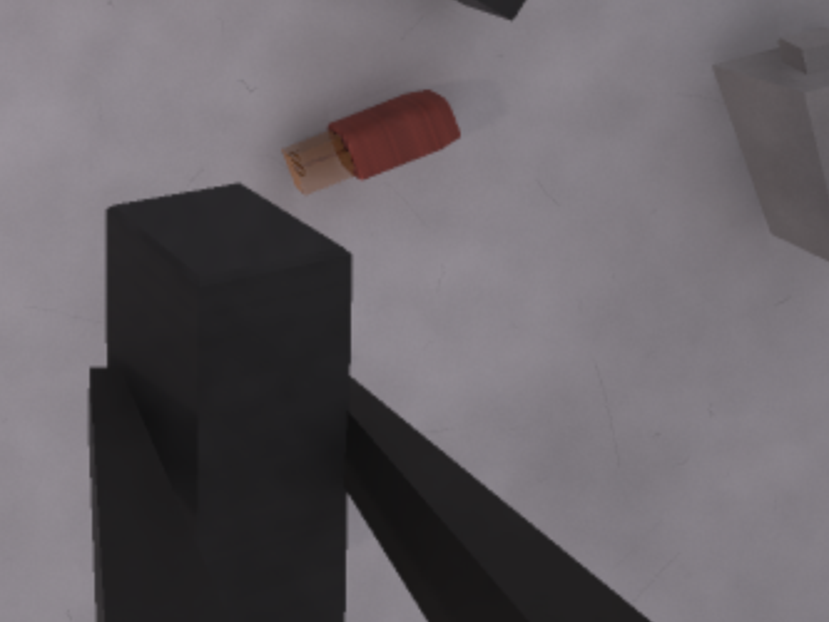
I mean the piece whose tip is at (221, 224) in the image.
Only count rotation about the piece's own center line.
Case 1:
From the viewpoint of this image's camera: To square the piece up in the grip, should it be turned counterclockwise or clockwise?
Clockwise
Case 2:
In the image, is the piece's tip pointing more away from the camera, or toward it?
Toward
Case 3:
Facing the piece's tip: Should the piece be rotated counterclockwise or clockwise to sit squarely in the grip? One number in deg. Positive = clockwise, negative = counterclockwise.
17.9
